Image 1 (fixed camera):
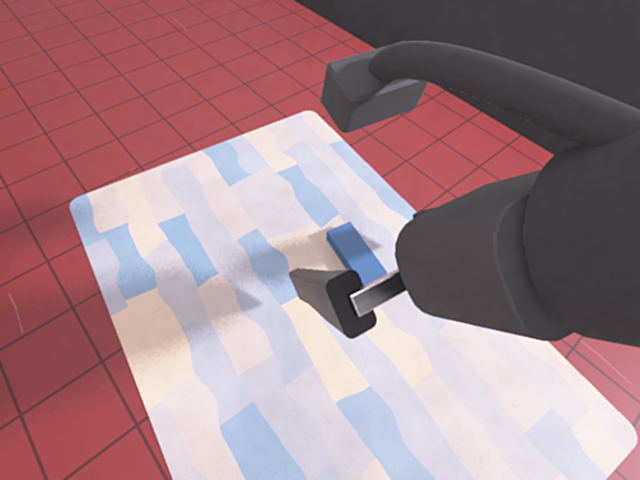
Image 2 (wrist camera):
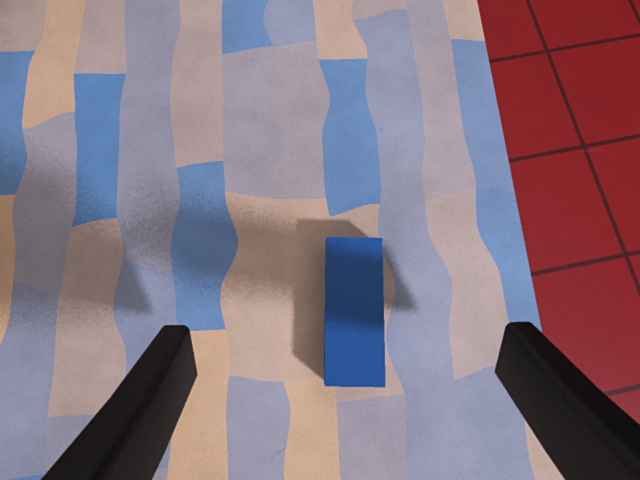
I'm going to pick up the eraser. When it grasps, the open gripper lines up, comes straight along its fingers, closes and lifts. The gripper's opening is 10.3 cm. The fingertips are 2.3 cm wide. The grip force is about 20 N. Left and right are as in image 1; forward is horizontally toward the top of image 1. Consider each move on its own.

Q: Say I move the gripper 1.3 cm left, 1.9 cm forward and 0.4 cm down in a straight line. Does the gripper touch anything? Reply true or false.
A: false

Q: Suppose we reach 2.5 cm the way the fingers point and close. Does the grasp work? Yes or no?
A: Yes
